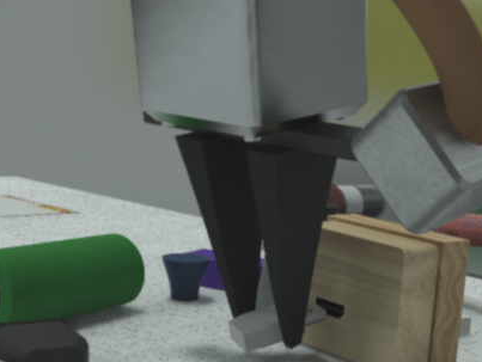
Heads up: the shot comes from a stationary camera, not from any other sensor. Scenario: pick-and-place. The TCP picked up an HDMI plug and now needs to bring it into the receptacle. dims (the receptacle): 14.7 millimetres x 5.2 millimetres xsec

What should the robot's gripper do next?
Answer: Swing the HDMI plug's tail end 9° up in the image and 19° closer to the camera, pivoting on its tip. Shift the HDMI plug 2 mm closer to the camera. Then slide it straight in.
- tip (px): (317, 309)
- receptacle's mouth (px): (329, 308)
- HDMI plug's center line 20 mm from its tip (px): (265, 326)
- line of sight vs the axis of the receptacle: 48°
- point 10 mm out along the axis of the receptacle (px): (307, 311)
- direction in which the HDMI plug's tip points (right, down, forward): [0.85, -0.29, 0.45]
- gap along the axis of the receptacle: 4 mm
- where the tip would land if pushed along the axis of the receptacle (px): (326, 308)
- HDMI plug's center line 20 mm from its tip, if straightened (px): (272, 316)
